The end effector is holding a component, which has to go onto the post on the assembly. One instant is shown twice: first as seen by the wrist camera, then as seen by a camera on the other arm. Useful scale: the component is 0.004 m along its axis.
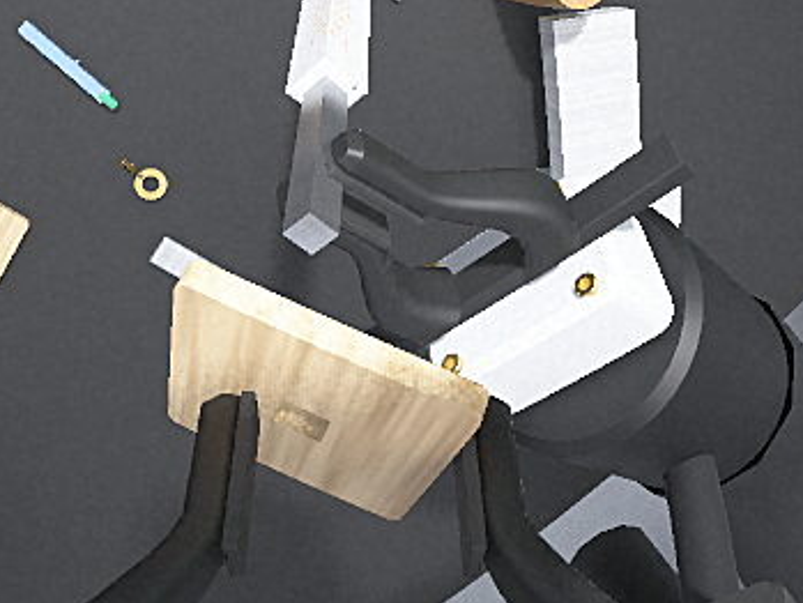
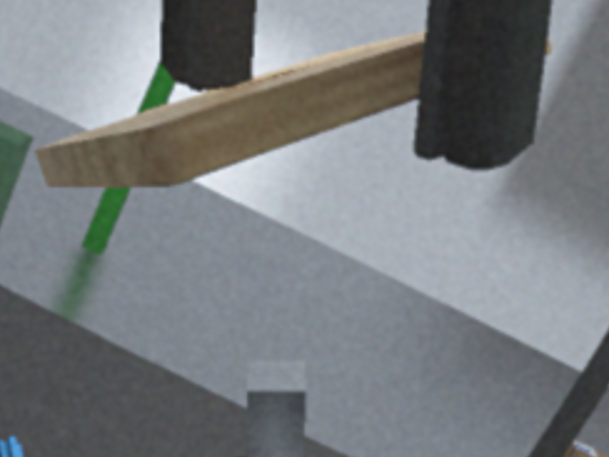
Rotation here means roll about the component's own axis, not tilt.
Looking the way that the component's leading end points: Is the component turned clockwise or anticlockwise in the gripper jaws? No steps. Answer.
Clockwise
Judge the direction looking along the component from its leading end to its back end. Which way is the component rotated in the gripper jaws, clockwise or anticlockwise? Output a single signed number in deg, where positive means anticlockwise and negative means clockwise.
13
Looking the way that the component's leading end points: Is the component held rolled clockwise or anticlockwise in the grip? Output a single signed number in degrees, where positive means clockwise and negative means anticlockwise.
13
